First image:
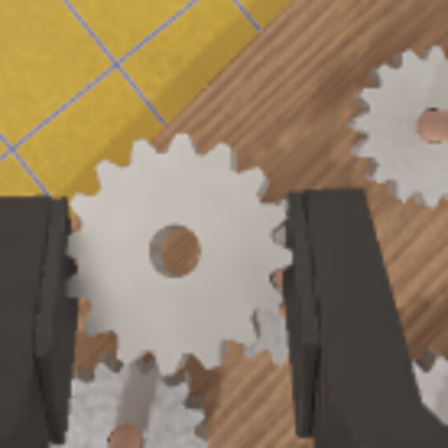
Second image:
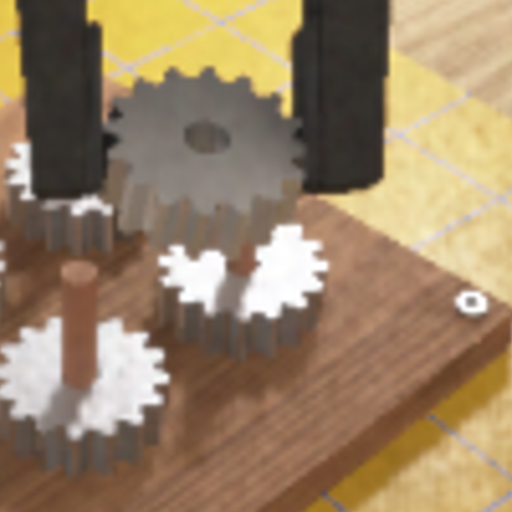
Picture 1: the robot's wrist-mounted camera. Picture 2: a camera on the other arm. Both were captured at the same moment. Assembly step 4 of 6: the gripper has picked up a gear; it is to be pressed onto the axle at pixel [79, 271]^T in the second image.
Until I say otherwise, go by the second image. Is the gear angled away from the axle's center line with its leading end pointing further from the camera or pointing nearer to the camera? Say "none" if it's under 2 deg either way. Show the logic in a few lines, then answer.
Leading end at [195, 185]
10 mm back along its center line: [207, 135]
If it were straight, that would be at [198, 128]
The difference has a component of 5.7 px nearer to the camera
At about 4.46 px/mm, that's 5.7 / 4.46 = 1.3 mm
Its rear end leans asin(1.3 / 10) = 7° that way, so its leading end points further from the camera
Answer: Further
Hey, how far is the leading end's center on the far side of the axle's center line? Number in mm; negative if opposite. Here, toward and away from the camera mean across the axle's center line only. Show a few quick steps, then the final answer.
Leading end at [195, 185], axle at [79, 271]
Gap along the axis ≈ 25.5 mm
Pushed straight on, it lands at [189, 319]
Its miss has a component of 46.0 px nearer to the camera
Scale that way ≈ 4.42 px/mm
Offset = 46.0 / 4.42 = 10.4 mm
Answer: -10.4
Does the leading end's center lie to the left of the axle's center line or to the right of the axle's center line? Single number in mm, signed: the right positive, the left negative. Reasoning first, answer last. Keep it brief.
Leading end at [195, 185], axle at [79, 271]
Gap along the axis ≈ 25.5 mm
Pushed straight on, it lands at [189, 319]
Its miss has a component of 111.4 px to the right
Scale that way ≈ 6.65 px/mm
Offset = 111.4 / 6.65 = 16.8 mm
Answer: 16.8
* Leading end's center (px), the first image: [185, 252]
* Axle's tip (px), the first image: [293, 303]
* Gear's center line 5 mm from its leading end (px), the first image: [179, 251]
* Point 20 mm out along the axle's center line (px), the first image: [307, 328]
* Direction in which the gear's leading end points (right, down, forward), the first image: [0.09, 0.21, 0.97]
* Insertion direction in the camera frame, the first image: [-0.03, 0.08, 1.00]
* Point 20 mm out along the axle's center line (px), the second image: [78, 169]
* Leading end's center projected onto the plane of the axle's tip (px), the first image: [187, 232]
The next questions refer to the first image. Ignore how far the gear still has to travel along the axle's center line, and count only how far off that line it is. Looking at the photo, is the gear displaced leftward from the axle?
Yes
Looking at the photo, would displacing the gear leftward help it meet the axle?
No
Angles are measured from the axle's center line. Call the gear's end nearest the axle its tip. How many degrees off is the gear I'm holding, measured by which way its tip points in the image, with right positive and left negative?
7°
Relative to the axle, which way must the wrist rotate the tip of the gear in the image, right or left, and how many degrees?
Left, 7 degrees
